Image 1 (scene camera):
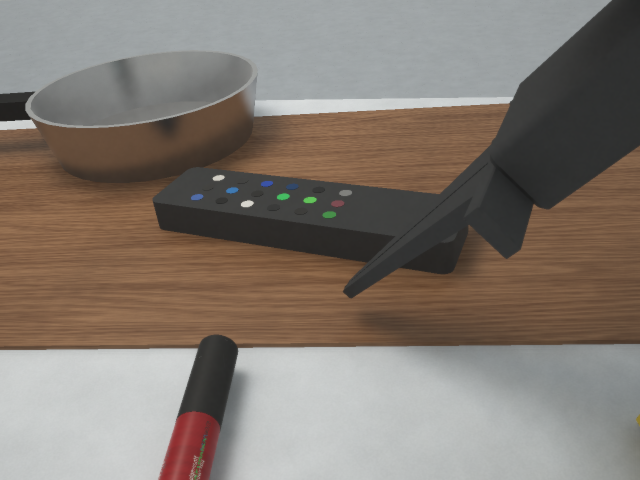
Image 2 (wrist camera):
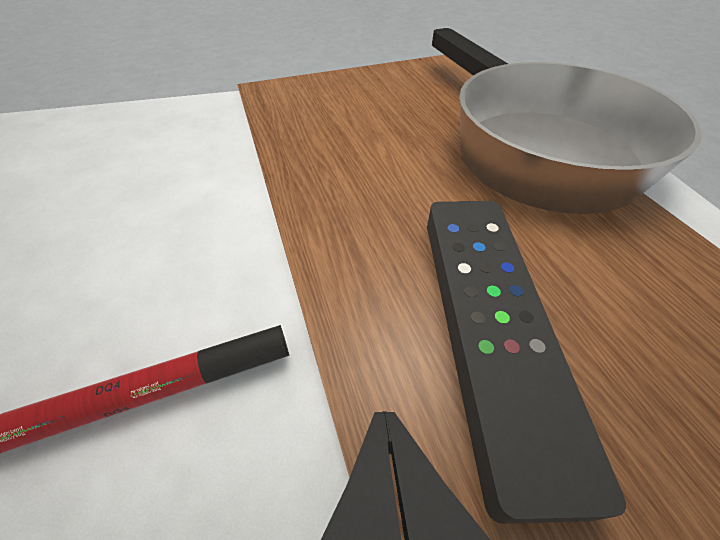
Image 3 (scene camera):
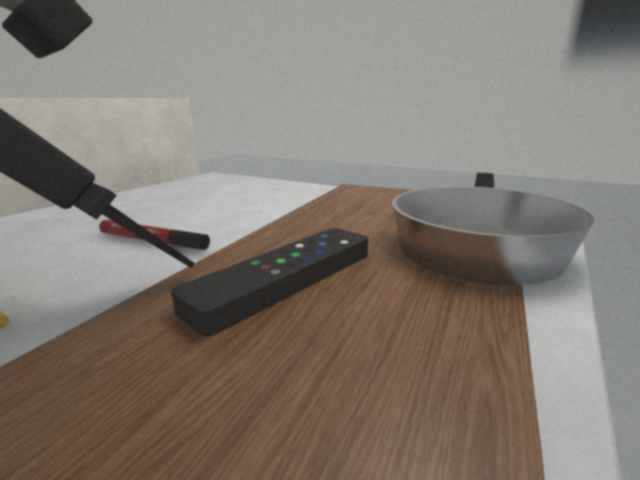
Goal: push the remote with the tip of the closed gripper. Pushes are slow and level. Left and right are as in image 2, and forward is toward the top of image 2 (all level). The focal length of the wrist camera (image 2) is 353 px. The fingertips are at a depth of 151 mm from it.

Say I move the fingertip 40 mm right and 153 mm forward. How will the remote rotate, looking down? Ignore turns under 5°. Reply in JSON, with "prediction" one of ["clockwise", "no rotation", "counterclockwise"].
{"prediction": "no rotation"}

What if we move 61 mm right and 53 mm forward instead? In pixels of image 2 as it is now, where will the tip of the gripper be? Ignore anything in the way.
(496, 312)

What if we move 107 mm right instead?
(635, 416)

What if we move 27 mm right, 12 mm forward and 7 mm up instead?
(446, 382)

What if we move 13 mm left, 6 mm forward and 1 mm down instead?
(353, 404)

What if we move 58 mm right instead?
(520, 416)
